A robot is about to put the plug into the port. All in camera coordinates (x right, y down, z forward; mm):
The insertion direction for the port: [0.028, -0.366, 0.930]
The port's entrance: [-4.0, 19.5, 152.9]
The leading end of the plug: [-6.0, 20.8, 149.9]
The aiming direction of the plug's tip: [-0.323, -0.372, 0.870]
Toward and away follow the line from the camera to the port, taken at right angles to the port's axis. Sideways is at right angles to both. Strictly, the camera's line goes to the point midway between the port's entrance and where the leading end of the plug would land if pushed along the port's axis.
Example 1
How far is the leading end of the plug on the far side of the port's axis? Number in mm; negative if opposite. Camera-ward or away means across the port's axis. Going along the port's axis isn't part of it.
+0.3

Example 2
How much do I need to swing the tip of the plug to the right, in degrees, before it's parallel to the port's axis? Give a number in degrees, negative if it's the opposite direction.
+20

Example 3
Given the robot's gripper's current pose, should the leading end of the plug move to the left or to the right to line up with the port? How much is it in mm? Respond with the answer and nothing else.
Right, 1.9 mm
